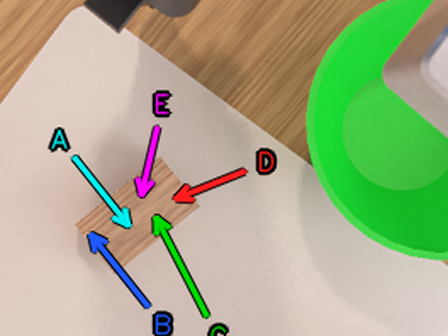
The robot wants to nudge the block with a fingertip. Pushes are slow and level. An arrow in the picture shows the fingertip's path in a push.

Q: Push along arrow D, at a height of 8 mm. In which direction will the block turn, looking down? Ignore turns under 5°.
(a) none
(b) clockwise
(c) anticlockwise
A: a
